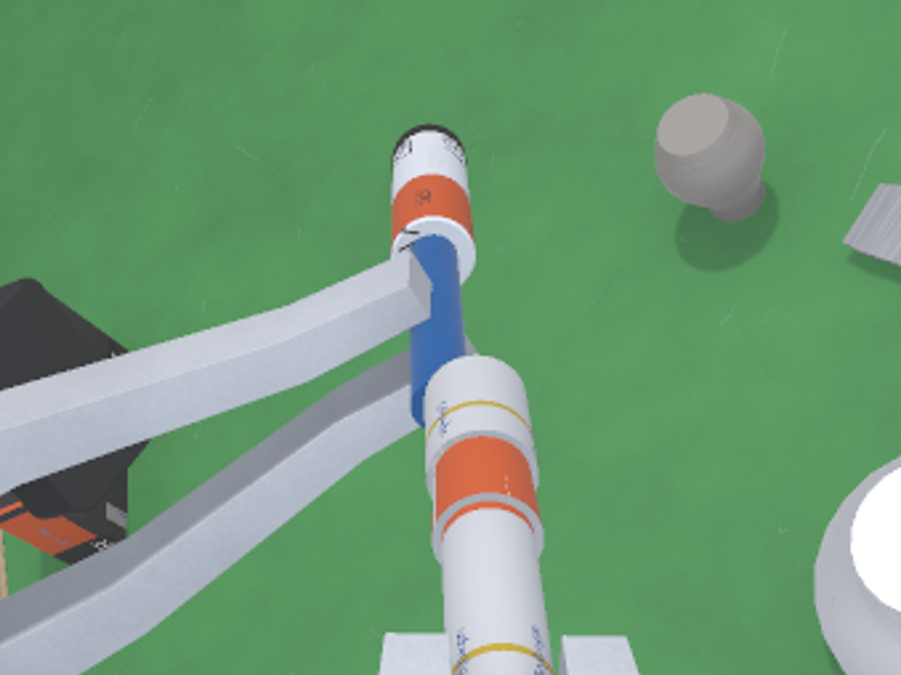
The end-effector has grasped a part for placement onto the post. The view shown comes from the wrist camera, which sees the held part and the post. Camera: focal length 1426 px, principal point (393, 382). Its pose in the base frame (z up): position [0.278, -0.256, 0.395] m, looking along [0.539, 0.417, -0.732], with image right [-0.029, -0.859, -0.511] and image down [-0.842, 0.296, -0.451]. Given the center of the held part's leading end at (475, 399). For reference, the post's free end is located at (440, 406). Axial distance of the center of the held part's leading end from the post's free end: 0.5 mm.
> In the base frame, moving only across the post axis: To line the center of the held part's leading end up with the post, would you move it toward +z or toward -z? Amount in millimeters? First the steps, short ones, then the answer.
Move to the right ≈ -5.6 mm, along [0.00, -0.90, -0.45]
Move away from the viewer ≈ 1.0 mm, along [-0.49, 0.39, -0.78]
z: -5.6 × -0.45 + 1.0 × -0.78 = 1.7 mm
Final answer: +z, 1.7 mm
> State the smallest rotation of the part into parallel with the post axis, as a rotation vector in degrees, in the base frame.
[0, 0, 0]
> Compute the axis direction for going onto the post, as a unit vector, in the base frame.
[0.87, 0.22, -0.44]
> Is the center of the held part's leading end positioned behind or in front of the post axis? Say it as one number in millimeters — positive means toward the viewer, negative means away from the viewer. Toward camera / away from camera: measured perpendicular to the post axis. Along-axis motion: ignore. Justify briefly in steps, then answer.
Leading end at (475, 399), post at (440, 406)
Gap along the axis ≈ 0.5 mm
Pushed straight on, it lands at (474, 398)
Its miss has a component of 5.7 px toward the viewer
Scale that way ≈ 5.43 px/mm
Offset = 5.7 / 5.43 = 1.0 mm
Final answer: 1.0
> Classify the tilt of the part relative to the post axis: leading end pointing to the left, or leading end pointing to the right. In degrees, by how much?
0 degrees
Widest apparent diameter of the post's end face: 60 px
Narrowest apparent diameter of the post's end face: 52 px
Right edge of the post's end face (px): (470, 404)
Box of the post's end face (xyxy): [410, 380, 470, 432]
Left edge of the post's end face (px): (410, 408)
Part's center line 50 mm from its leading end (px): (492, 585)
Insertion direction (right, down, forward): [0.01, -0.47, 0.88]
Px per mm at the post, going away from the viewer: 5.4
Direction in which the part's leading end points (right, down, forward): [0.01, -0.47, 0.88]
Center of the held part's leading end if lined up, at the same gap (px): (440, 407)
